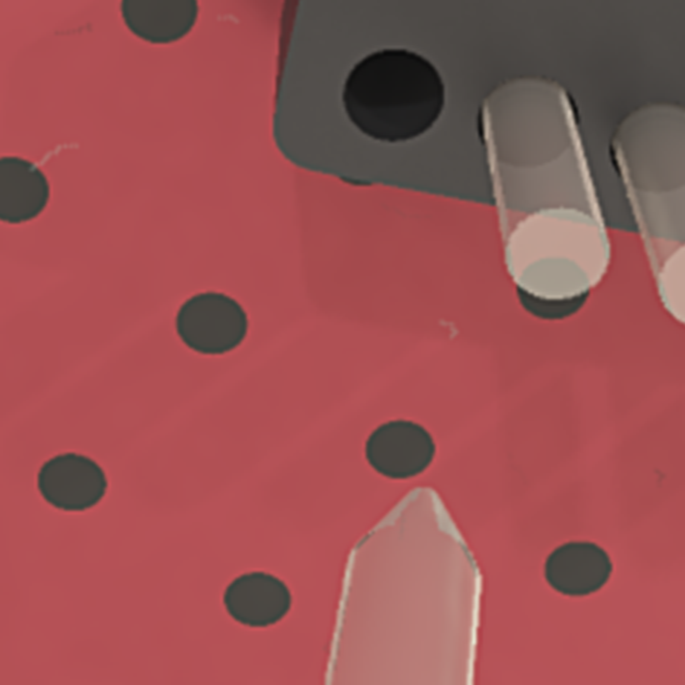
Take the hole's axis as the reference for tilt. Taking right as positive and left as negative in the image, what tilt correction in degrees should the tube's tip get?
-8°
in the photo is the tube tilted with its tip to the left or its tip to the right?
right
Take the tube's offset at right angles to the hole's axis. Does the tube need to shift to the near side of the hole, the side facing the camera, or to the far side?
near
